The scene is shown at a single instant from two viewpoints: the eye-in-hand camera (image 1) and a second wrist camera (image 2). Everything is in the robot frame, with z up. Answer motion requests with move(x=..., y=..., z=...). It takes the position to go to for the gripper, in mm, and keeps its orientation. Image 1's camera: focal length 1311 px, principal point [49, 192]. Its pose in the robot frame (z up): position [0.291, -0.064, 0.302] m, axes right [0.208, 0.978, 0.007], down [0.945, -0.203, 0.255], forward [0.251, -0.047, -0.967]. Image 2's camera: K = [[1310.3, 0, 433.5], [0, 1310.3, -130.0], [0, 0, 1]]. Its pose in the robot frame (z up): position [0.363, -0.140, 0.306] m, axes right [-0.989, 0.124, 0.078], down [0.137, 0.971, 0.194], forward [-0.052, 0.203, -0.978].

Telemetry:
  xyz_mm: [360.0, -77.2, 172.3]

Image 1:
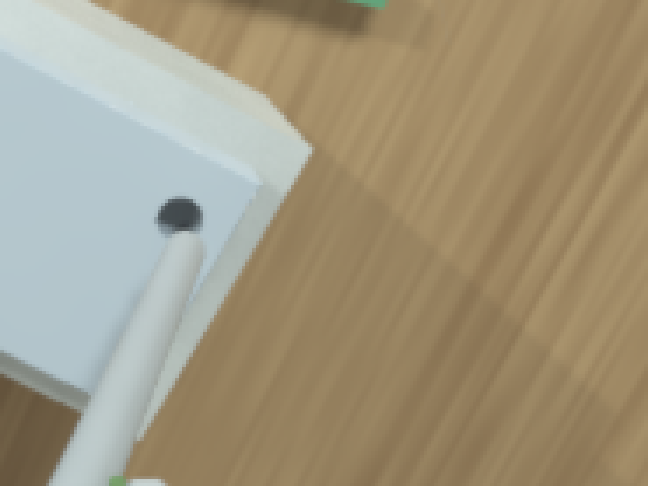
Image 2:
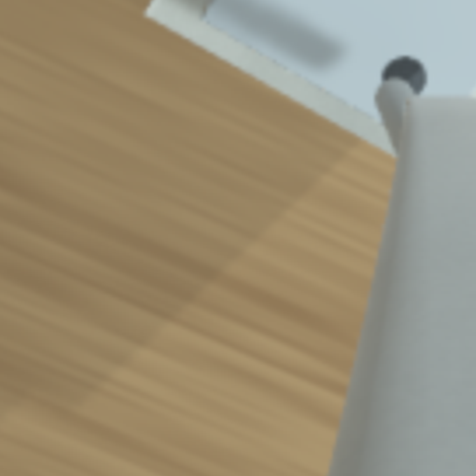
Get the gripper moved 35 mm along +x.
move(x=395.0, y=-77.2, z=172.3)
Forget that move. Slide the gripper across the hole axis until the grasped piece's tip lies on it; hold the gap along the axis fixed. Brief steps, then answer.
Now at [360.0, -77.2, 172.3]
Move by [-2.3, 0.7, 0.0]
x: 360.0 - 2.3 = 357.7
y: -77.2 + 0.7 = -76.5
z: 172.3 + 0.0 = 172.3
=> move(x=357.7, y=-76.5, z=172.3)
